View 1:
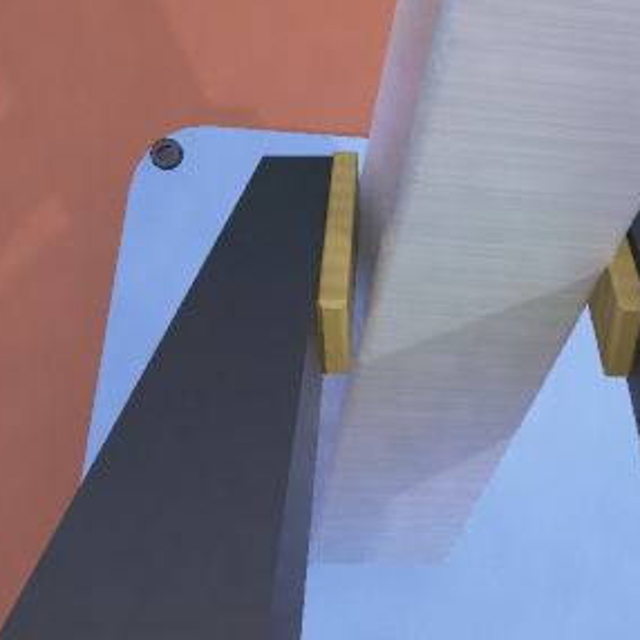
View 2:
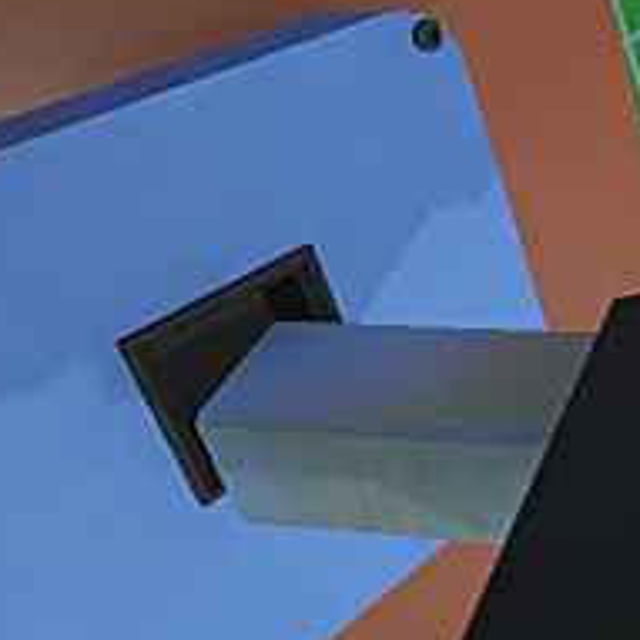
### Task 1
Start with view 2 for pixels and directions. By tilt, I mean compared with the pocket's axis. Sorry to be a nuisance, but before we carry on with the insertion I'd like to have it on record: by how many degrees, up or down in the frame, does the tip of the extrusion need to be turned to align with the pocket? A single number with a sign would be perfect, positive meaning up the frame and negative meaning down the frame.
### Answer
+2°

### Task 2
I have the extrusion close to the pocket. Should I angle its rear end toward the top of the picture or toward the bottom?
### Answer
Bottom

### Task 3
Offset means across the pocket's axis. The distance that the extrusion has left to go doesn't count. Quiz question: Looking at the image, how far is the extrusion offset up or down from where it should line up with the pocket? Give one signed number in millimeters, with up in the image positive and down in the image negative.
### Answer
-3.9 mm

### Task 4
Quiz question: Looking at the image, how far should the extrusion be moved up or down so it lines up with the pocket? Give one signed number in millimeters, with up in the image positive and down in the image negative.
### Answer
+3.9 mm

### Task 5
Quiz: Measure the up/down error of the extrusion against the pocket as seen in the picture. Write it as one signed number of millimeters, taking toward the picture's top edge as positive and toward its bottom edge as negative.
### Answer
-3.9 mm

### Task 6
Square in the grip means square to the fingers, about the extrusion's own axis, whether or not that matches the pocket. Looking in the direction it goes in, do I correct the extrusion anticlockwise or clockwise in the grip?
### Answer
clockwise

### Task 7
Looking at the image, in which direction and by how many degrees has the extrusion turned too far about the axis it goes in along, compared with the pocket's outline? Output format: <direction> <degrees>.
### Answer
counterclockwise 4

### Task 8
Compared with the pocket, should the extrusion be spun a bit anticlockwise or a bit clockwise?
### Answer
clockwise

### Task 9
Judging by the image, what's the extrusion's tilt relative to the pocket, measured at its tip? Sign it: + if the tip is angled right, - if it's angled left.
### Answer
-32°

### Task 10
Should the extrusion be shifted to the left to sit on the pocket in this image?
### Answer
No
